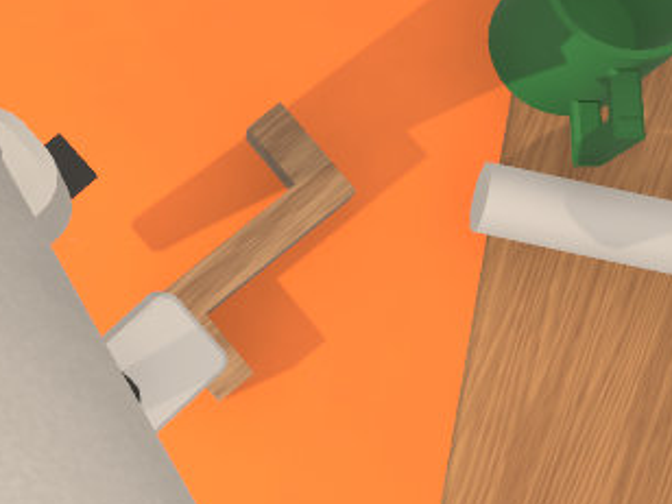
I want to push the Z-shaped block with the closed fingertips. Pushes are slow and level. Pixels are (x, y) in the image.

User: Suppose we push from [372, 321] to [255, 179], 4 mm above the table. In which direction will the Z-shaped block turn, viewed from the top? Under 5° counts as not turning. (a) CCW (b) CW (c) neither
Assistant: a
